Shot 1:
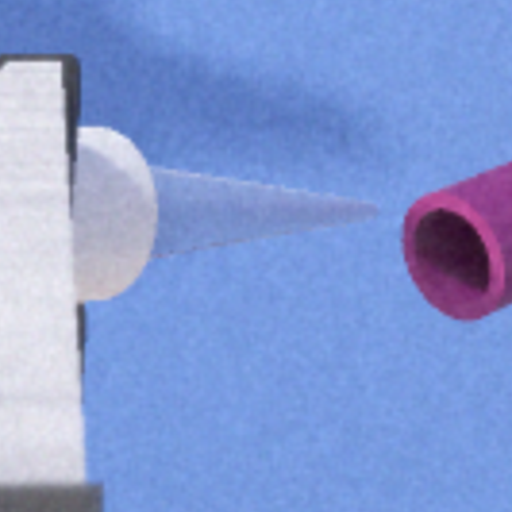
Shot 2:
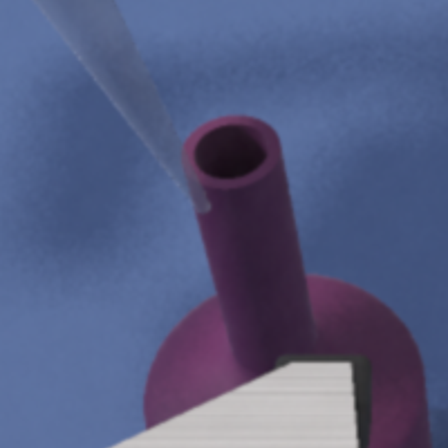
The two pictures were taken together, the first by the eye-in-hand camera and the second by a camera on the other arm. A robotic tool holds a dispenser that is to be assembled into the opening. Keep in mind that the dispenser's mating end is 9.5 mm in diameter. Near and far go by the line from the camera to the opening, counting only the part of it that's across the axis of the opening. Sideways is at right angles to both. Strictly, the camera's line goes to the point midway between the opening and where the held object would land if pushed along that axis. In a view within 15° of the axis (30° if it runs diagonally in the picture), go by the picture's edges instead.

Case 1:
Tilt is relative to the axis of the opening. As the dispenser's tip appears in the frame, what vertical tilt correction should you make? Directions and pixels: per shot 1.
Tip tilted up

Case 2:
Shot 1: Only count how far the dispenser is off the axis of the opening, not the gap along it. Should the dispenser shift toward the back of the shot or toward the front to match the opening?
Toward the front

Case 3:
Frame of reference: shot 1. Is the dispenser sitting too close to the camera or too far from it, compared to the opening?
Too far

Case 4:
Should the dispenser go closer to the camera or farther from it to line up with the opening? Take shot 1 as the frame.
Closer

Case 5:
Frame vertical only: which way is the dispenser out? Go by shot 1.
Toward the top

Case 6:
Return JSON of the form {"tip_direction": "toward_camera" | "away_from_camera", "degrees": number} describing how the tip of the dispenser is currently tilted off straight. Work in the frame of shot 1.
{"tip_direction": "away_from_camera", "degrees": 15}

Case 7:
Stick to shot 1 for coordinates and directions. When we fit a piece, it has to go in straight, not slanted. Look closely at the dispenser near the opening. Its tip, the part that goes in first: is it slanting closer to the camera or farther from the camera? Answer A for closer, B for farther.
B

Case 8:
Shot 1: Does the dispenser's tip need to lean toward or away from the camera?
It needs to lean toward the camera.
